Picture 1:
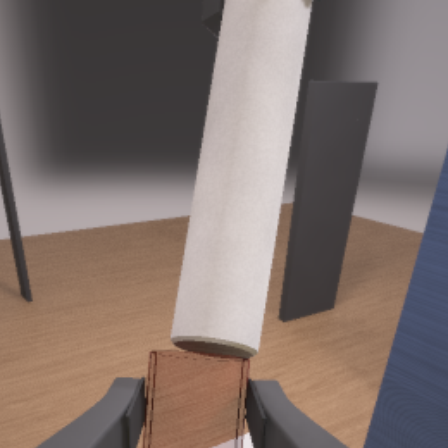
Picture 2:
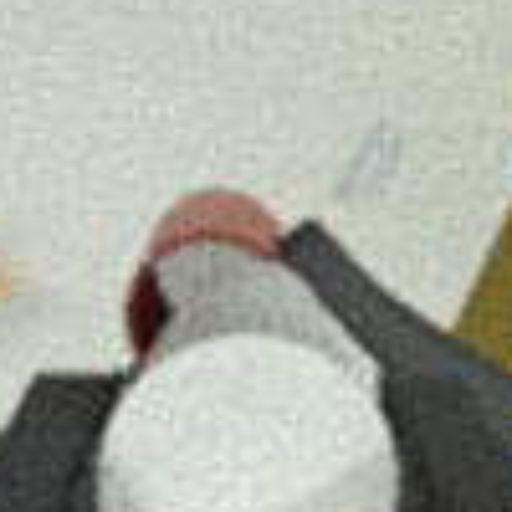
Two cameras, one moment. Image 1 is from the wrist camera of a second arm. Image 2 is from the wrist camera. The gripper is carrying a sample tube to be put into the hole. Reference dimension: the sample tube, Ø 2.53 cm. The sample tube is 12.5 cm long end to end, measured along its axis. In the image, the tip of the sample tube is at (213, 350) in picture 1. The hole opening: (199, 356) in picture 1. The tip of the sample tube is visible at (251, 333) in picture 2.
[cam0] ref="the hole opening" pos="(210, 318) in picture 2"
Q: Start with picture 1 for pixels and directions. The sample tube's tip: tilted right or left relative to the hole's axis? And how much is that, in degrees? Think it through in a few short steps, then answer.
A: Tip at (213, 350)
50 mm back along its center line: (240, 180)
If it were straight, that would be at (227, 170)
The difference has a component of 13.5 px right
At about 3.53 px/mm, that's 13.5 / 3.53 = 3.8 mm
Its tail end leans asin(3.8 / 50) = 4° that way, so its tip points left
Answer: left, 4°
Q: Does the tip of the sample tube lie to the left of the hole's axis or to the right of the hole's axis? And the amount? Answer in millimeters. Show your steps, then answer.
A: Tip at (213, 350), hole at (199, 356)
Gap along the axis ≈ 1.5 mm
Pushed straight in, it lands at (212, 355)
Its miss has a component of 13.1 px right
Scale that way ≈ 3.43 px/mm
Offset = 13.1 / 3.43 = 3.8 mm
Answer: right, 3.8 mm
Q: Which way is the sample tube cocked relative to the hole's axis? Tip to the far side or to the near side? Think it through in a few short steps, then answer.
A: Tip at (213, 350)
50 mm back along its center line: (240, 180)
If it were straight, that would be at (227, 170)
The difference has a component of 7.4 px to the far side
At about 1.59 px/mm, that's 7.4 / 1.59 = 4.7 mm
Its tail end leans asin(4.7 / 50) = 5° that way, so its tip points to the near side
Answer: near side
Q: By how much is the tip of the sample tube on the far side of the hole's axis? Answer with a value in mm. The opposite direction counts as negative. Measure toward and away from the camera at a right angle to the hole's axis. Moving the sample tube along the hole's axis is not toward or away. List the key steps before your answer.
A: Picture 1: tip at (213, 350), hole at (199, 356)
Picture 2: tip at (251, 333), hole at (210, 318)
Let g be the gap along the axis, d the offset away from picture 1's camera, and s the offset to the right in picture 1
s ≈ 3.8 mm
In picture 1 it looks 1.9 mm out along the axis: 1.0 g - 0.07 d = 1.9
In picture 2 it looks 7.2 mm across the axis (right is positive): -0.74 d + 0.67 s = 7.2
Solving: g = 1.5 mm, d = -6.3 mm
Answer: -6.3
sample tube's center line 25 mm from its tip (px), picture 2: (250, 350)
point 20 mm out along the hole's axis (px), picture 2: (206, 345)
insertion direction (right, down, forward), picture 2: [0.00, -0.31, 0.95]
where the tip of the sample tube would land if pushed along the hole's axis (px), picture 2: (251, 331)
